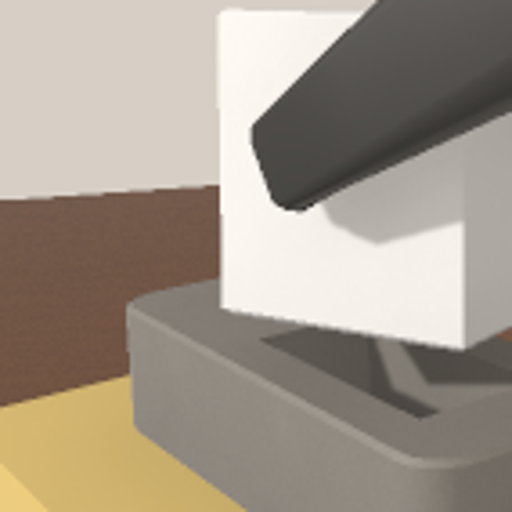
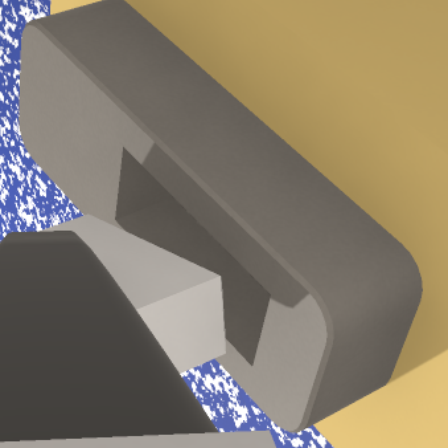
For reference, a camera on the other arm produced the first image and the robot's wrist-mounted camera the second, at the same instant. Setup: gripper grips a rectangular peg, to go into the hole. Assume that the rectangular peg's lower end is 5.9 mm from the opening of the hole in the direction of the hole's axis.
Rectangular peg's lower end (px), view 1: (369, 319)
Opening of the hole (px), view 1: (389, 359)
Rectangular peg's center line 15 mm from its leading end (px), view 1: (368, 203)
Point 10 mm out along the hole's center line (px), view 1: (385, 283)
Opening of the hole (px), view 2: (186, 254)
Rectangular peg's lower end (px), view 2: (156, 278)
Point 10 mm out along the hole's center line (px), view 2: (137, 274)
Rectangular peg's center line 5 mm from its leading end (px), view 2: (132, 287)
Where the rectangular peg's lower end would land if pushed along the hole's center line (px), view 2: (184, 266)
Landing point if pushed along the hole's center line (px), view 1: (372, 364)

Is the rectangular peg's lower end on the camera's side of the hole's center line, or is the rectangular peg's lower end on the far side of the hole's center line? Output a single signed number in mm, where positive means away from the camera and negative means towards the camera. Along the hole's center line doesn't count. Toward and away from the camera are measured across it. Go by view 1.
-2

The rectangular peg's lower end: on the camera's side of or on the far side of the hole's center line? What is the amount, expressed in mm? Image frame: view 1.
Camera's side, 2 mm

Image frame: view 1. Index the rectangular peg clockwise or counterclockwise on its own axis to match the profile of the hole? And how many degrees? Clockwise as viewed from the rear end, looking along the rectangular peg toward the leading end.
Clockwise, 23°

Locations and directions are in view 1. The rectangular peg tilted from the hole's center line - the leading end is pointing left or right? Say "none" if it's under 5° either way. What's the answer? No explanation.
none

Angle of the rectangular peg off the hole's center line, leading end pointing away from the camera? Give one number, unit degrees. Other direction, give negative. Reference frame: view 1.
-1

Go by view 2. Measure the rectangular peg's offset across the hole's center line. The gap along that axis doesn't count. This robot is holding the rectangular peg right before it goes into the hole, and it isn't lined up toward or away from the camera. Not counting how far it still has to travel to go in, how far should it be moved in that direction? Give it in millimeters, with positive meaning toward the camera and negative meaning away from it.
+2 mm

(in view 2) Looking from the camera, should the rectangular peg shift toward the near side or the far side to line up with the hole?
Near side

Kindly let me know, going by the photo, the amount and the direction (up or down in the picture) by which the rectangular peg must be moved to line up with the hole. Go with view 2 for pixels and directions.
Up, 2 mm

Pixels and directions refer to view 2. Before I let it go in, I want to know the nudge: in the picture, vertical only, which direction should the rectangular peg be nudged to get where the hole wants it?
Up
